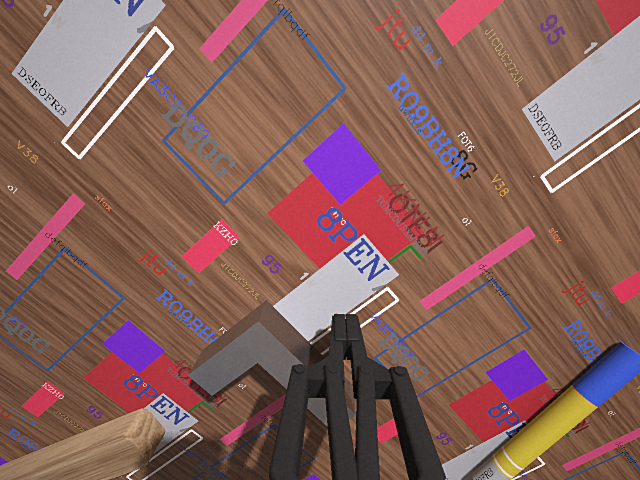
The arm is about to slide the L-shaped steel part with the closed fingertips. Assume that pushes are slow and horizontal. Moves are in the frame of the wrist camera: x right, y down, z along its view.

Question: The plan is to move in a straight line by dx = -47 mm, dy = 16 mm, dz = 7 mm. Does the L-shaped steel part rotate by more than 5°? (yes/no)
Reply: yes

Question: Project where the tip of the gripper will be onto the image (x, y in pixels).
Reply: [264, 347]

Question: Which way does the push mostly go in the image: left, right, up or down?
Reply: left

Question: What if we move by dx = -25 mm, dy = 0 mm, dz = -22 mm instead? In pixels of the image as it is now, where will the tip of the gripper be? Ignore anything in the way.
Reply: [297, 335]

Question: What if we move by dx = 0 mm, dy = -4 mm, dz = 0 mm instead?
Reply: [344, 316]

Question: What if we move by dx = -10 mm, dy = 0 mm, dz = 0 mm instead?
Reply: [328, 323]

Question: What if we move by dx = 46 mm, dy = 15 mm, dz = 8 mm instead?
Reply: [420, 345]

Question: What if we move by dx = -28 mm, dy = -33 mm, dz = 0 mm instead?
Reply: [295, 265]

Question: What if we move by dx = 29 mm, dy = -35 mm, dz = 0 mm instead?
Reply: [395, 262]
